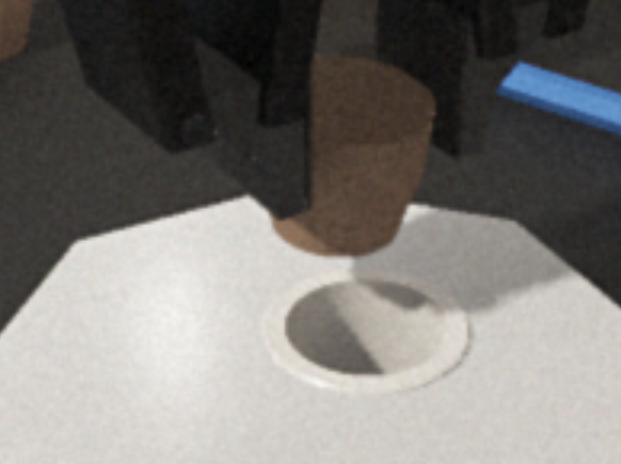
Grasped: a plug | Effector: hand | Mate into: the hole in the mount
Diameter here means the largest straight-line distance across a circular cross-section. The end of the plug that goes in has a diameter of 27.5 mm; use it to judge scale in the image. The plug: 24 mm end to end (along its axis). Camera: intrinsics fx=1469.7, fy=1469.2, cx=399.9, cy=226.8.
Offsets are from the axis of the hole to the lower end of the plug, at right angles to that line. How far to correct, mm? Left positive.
-5.8 mm
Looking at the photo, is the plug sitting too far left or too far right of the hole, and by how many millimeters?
Too far left, 5.8 mm
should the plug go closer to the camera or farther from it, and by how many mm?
closer to the camera, 10.4 mm
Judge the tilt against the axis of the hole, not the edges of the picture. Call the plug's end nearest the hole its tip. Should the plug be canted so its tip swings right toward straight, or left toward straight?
Right
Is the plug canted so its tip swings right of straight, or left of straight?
Left
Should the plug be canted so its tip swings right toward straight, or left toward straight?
Right
